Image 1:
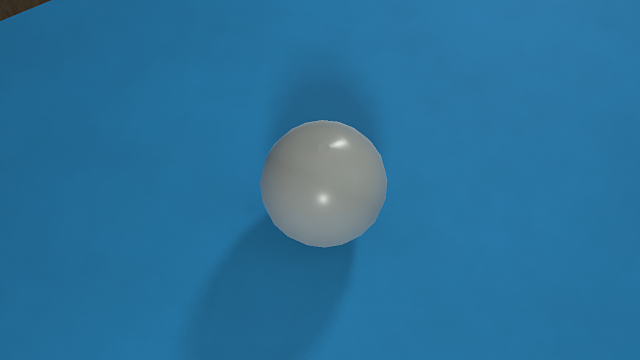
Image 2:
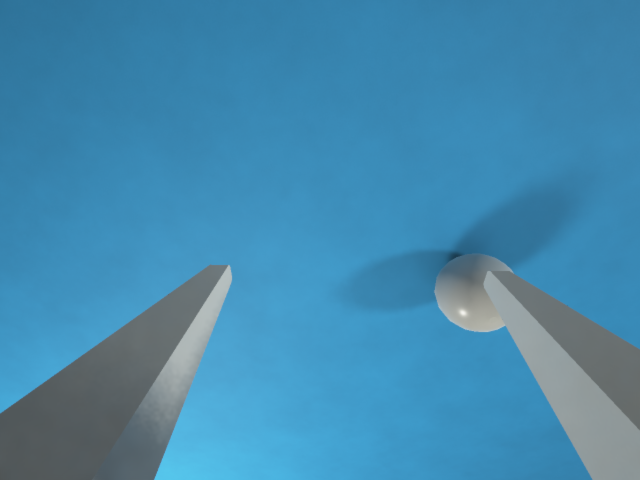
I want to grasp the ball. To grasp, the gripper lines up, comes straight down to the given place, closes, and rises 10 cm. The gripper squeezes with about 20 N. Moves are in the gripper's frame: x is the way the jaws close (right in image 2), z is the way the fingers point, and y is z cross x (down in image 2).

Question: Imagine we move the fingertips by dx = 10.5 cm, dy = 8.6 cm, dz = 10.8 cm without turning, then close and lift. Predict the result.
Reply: It's held firmly, and lifts cleanly.

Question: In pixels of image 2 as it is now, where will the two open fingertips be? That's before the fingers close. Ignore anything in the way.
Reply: [414, 282] and [530, 284]

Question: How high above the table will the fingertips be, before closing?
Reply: 3.2 cm
